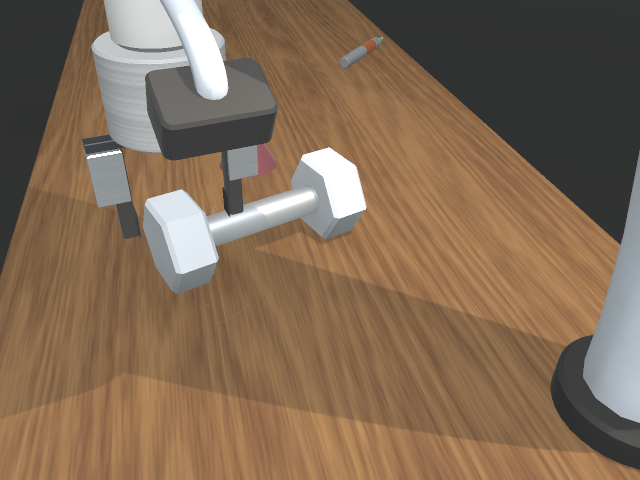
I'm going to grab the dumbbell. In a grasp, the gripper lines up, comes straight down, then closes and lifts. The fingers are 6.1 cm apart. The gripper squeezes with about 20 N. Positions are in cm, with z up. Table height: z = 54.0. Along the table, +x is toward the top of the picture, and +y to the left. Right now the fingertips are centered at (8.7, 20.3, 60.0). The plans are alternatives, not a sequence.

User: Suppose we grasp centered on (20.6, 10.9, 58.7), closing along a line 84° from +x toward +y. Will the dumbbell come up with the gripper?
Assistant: No

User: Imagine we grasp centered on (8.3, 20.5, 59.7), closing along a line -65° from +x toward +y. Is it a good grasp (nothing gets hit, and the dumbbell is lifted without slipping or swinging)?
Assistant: No.

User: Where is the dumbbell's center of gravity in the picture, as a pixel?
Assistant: (258, 216)

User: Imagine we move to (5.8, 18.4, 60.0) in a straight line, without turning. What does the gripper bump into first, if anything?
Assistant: Nothing
